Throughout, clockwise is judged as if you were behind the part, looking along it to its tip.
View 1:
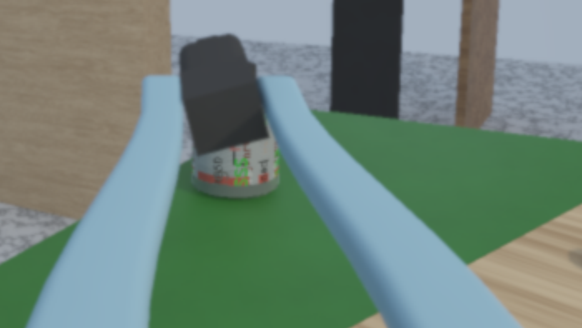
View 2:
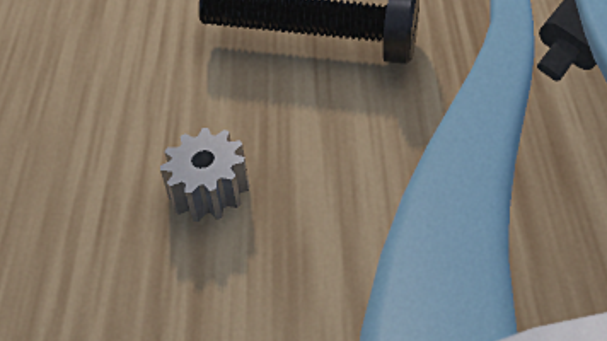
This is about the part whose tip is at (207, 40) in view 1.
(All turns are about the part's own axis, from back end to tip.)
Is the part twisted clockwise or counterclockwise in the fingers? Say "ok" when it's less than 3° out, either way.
counterclockwise
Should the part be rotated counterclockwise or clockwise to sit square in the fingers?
clockwise
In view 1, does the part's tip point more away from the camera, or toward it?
away
